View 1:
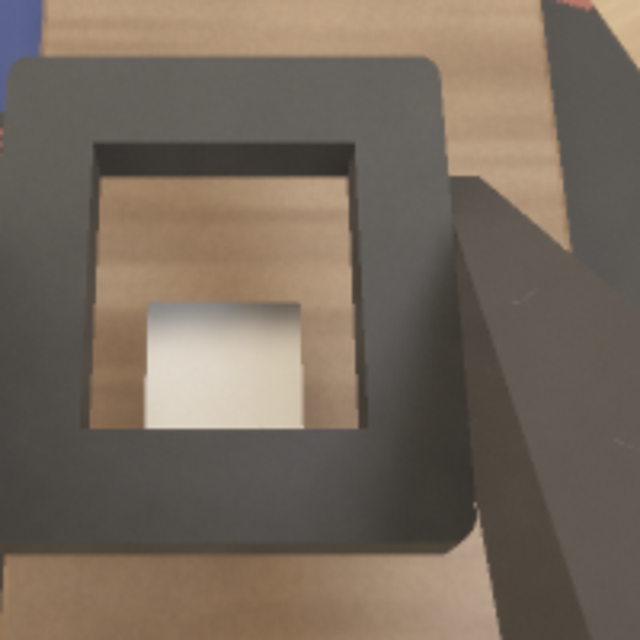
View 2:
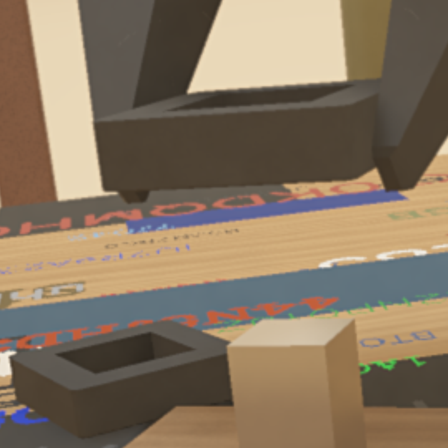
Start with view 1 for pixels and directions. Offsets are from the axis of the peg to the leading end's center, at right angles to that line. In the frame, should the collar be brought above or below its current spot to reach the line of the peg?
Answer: Below
